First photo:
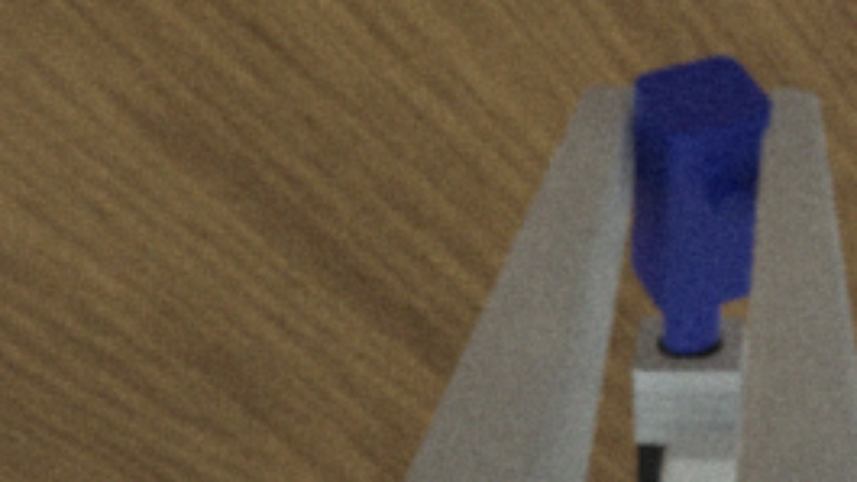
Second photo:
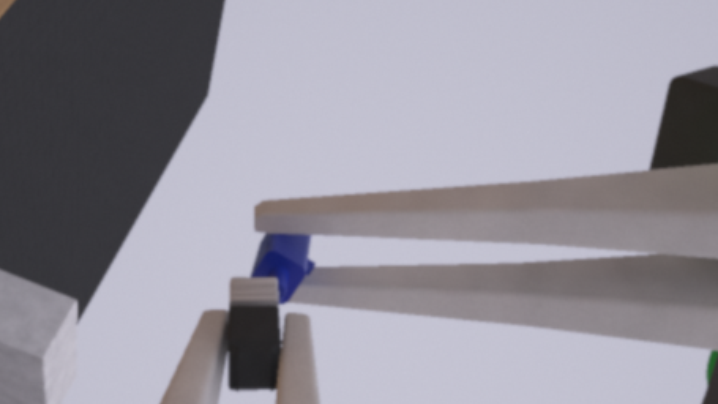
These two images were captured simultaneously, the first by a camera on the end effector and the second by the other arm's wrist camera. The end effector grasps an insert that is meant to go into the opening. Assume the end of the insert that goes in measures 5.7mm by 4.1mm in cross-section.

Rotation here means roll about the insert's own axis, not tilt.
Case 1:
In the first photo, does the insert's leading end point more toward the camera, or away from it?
away
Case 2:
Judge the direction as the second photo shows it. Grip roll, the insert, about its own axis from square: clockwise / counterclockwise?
clockwise
